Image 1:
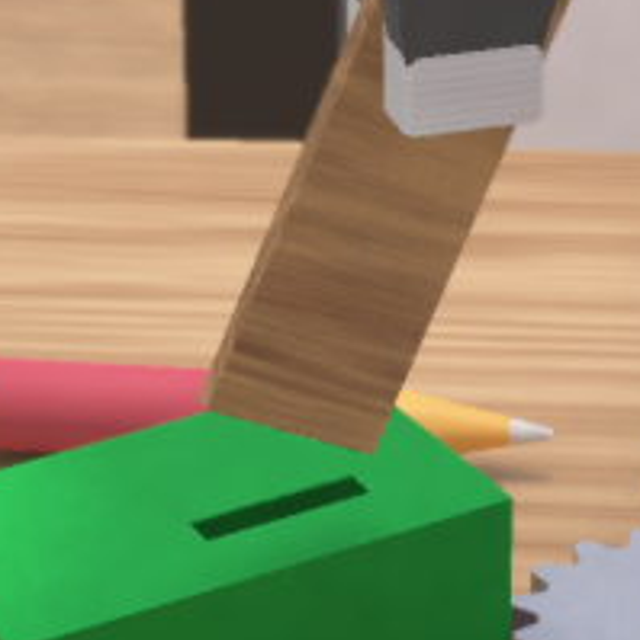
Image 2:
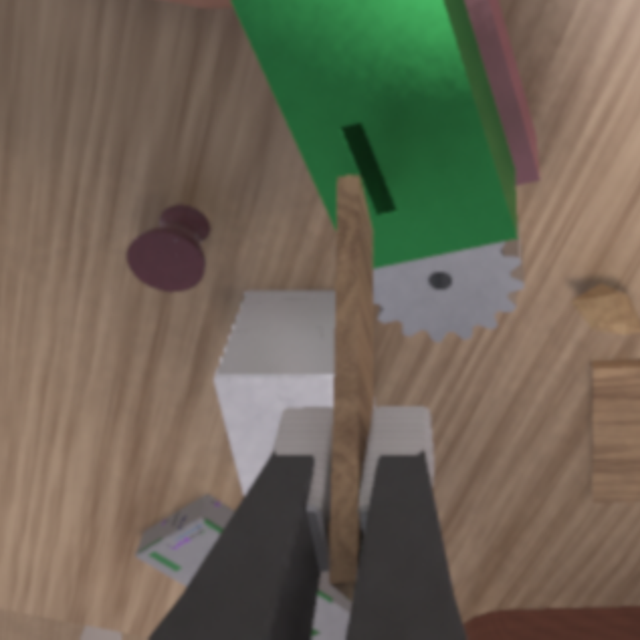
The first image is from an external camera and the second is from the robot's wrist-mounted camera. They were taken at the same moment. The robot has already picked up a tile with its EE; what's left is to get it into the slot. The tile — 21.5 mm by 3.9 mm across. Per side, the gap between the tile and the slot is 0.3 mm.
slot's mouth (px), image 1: [281, 506]
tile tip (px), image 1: [285, 427]
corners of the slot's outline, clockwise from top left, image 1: [190, 522], [352, 475], [371, 491], [208, 539]
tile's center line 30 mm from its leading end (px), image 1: [384, 194]
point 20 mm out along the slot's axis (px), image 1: [278, 357]
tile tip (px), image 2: [356, 205]
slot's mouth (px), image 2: [369, 171]
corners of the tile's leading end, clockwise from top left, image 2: [337, 176], [359, 175], [372, 231], [353, 232]
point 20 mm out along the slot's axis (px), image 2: [355, 231]
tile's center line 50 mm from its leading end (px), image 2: [354, 478]
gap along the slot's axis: 11 mm
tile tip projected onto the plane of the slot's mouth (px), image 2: [363, 172]
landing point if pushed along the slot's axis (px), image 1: [286, 511]
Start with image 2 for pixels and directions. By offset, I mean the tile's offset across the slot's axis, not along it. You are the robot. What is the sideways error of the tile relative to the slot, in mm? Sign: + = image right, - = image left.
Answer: -1 mm
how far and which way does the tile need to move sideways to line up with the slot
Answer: 1 mm right
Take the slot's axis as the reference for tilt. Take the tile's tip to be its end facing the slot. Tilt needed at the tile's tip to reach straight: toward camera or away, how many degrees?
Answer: Away, 22.9°
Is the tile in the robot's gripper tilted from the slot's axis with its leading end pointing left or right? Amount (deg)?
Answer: left, 10.9 degrees
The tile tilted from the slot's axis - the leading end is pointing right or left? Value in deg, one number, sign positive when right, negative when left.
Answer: -10.9
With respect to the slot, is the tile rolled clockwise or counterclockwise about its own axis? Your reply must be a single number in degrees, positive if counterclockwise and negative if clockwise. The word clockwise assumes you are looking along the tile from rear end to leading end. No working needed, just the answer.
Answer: -14.3
